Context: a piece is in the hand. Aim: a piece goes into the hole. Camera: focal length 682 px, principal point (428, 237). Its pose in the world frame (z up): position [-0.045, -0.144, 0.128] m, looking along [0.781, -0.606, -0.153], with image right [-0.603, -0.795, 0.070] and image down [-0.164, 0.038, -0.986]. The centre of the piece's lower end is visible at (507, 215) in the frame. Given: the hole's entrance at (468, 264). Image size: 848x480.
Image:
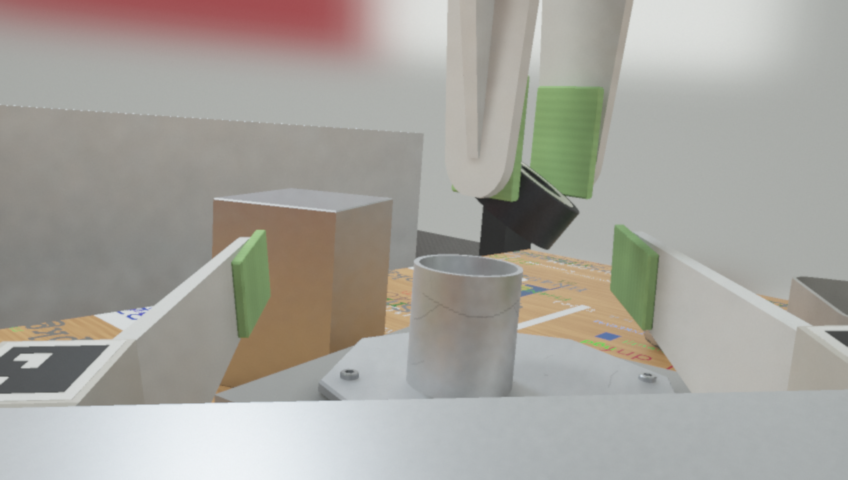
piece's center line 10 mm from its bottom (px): (535, 181)
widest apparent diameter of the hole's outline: 99 px
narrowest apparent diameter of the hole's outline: 19 px
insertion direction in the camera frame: [-0.07, 0.99, 0.15]
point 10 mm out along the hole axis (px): (471, 225)
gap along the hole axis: 14.5 mm
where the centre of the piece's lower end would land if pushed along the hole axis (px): (502, 277)
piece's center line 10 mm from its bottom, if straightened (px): (511, 171)
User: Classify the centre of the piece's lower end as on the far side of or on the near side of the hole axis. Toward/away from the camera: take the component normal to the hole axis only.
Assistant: near side
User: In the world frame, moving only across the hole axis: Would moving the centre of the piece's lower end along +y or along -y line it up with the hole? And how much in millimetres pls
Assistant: -y, 1.9 mm
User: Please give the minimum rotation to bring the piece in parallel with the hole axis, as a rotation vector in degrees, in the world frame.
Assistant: [-21, 26, 0]
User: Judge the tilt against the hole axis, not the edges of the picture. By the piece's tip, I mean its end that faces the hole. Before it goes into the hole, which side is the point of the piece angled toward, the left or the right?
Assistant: It's angled toward the left.
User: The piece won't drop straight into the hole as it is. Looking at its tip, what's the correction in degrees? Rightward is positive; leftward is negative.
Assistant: +33°
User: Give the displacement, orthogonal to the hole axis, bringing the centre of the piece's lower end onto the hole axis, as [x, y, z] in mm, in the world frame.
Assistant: [14.4, -1.9, 0.0]
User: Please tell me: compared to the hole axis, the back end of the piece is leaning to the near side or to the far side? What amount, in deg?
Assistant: near side, 5°
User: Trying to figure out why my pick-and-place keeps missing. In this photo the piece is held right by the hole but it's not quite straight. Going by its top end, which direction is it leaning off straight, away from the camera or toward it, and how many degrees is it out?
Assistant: Toward the camera, 5°
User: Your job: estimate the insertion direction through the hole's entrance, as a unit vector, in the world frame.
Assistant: [0.00, 0.00, -1.00]
